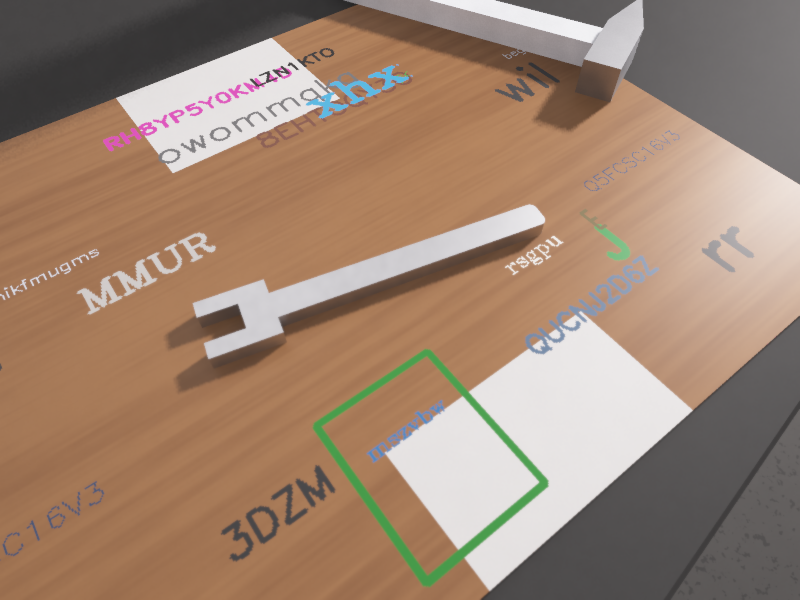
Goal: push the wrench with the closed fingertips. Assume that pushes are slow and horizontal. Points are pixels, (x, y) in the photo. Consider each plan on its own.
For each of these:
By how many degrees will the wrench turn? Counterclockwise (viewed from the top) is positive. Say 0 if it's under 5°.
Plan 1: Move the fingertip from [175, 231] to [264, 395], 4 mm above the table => 33
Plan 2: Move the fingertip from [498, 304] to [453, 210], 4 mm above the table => 22
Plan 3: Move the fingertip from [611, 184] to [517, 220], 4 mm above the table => 0
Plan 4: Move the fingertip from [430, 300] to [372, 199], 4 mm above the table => 41
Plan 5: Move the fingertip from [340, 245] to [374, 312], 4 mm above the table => 14
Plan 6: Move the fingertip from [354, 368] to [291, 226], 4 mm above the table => -37
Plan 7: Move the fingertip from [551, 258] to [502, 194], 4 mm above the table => 18
